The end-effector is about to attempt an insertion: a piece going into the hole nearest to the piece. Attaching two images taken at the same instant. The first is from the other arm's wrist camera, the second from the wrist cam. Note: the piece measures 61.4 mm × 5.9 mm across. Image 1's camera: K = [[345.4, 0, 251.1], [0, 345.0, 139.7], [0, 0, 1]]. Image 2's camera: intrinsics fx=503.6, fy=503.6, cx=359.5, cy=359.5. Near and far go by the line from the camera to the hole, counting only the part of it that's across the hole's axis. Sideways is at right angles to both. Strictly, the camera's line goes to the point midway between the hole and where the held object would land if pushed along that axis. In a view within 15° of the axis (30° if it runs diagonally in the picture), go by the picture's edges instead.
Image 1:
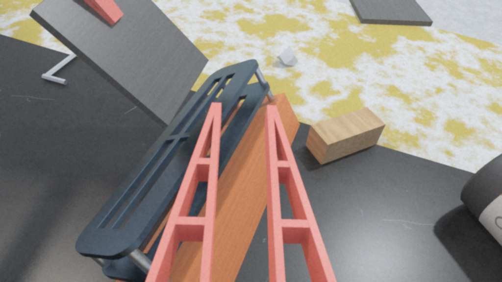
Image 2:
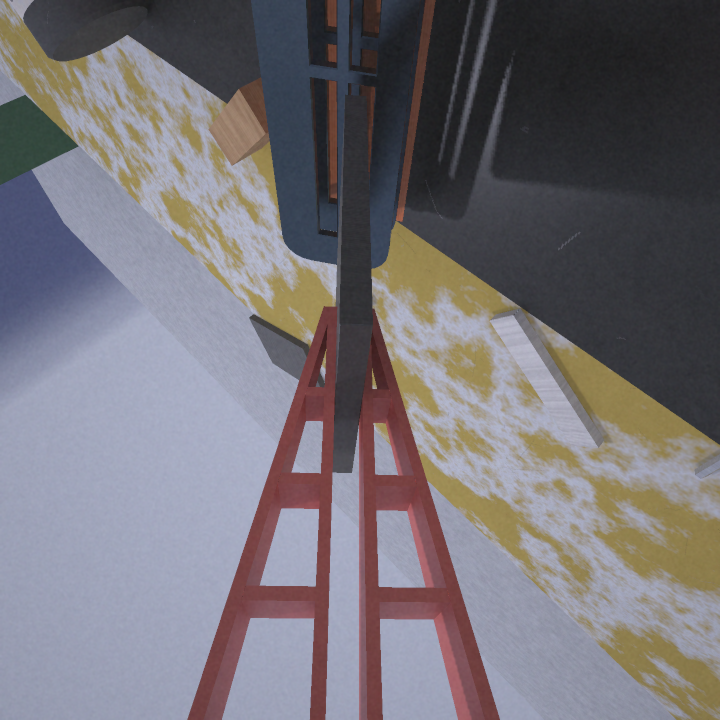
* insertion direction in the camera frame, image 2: [0.20, -0.84, 0.50]
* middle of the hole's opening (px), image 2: (358, 176)
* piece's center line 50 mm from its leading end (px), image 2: (348, 303)
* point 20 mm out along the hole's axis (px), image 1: (181, 78)
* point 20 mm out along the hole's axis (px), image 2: (346, 217)
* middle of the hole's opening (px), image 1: (198, 103)
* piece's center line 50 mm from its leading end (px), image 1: (123, 31)
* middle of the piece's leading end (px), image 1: (187, 91)

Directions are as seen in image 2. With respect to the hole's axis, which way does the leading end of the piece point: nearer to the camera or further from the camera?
further

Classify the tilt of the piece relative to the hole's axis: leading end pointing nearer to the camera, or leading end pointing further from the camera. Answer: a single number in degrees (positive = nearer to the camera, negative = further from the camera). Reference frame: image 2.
-9

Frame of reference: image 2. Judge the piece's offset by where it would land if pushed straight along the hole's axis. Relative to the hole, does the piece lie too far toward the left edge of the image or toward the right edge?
It lies too far toward the left edge.
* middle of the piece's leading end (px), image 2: (349, 191)
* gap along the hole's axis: 11.3 mm
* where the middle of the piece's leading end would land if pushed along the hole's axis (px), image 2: (356, 168)

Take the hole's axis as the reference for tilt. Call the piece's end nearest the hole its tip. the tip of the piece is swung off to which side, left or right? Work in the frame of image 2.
left

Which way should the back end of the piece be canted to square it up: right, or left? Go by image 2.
It should be canted left.

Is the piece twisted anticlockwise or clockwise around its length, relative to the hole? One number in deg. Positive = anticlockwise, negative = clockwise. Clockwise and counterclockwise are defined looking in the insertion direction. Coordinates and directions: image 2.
-1

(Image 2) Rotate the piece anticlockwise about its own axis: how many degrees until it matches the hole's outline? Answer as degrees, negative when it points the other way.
1
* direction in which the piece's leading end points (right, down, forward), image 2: [-0.01, -0.80, 0.60]
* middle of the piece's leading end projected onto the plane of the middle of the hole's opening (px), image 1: (197, 105)

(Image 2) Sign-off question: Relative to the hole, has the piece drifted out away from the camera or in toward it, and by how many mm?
In toward the camera, 2.6 mm

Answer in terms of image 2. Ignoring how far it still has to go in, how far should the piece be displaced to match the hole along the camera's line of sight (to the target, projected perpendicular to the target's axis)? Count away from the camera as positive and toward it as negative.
+2.6 mm
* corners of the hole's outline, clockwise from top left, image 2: (349, 84), (375, 88), (364, 242), (346, 239)
